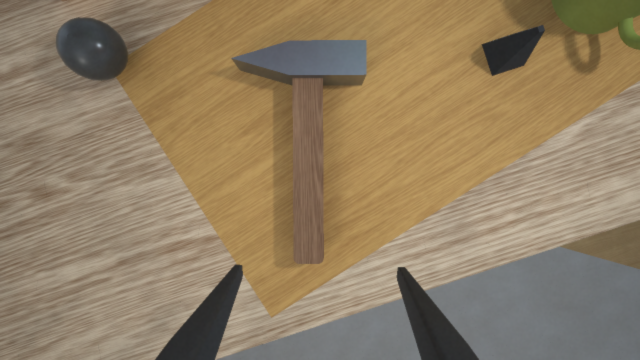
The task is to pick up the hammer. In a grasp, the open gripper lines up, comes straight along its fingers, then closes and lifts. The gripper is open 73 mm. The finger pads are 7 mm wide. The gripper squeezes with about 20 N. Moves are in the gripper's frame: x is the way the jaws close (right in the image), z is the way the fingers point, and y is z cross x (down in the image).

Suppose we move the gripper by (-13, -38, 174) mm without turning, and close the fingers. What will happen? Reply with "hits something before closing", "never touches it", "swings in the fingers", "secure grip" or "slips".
swings in the fingers

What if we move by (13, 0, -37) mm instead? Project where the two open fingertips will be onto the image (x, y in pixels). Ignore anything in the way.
(252, 335) and (456, 338)

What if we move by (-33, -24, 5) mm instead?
(169, 220) and (327, 222)
